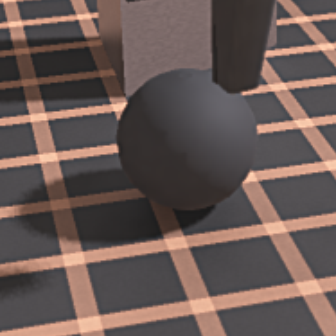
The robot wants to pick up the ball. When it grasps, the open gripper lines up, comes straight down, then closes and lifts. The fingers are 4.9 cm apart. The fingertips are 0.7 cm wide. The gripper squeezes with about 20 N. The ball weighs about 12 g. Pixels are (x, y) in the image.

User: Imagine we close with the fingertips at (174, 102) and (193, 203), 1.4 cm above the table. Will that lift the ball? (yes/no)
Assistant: yes
